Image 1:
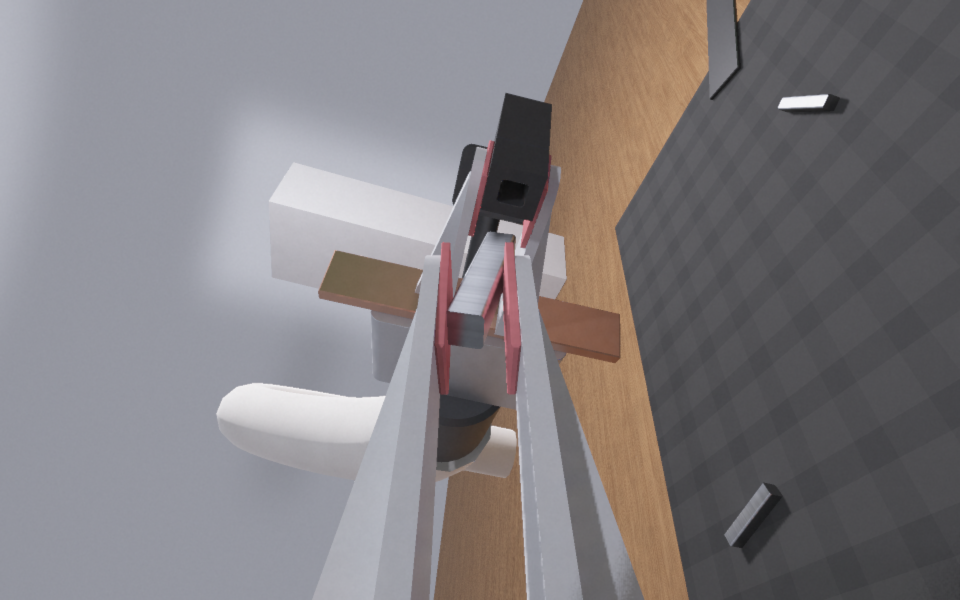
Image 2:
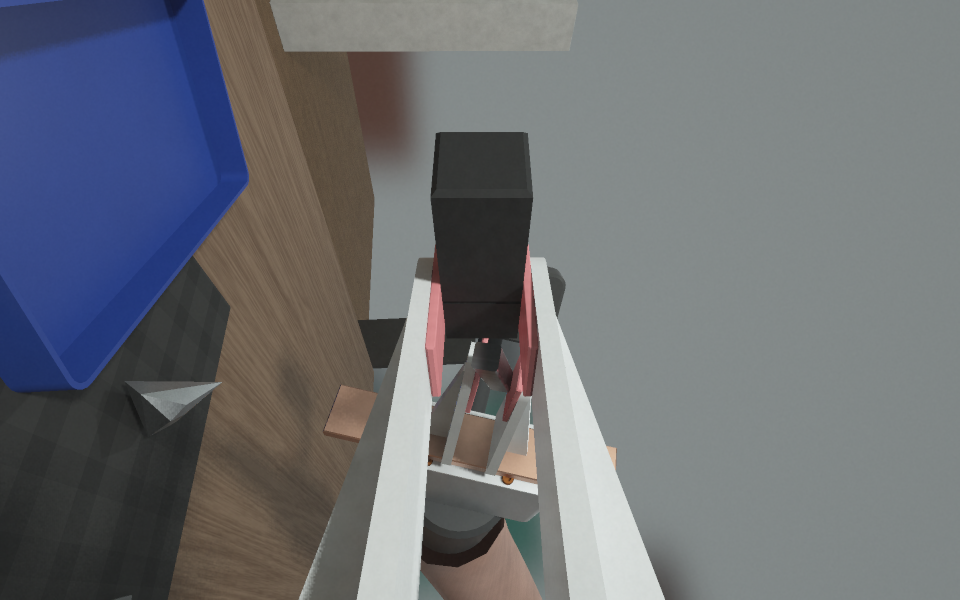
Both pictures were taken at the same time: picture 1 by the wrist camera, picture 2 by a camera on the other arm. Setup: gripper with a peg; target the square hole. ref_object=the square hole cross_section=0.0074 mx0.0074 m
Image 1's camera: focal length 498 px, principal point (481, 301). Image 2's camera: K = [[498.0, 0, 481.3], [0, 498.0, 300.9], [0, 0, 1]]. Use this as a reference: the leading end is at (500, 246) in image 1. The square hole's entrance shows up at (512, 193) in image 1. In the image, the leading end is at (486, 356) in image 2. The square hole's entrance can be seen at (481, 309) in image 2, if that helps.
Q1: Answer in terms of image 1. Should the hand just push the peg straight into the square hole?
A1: No. Swing the peg's tail end 6° to the right and 17° away from the viewer, pivoting on its leading end. Roll it 12° clockwise, as seen from its tail end. Move the peg 1.2 mm to the right. Then slide it straight in.
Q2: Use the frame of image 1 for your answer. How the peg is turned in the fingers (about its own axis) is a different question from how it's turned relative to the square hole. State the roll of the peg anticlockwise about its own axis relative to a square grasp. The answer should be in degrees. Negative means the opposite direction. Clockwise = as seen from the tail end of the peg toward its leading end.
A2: -2
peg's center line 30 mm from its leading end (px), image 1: (472, 309)
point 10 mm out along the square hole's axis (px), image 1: (509, 216)
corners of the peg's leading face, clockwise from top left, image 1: (486, 231), (516, 234), (514, 262), (485, 258)
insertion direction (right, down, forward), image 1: [0.12, -0.73, 0.67]
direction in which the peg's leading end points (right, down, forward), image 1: [0.20, -0.49, 0.85]
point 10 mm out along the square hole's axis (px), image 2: (481, 332)
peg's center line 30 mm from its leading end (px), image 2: (499, 376)
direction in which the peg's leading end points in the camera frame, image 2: [-0.14, -0.32, -0.94]
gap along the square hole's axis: 22.1 mm
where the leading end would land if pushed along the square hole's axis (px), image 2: (487, 308)
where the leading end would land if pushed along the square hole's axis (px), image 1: (508, 192)
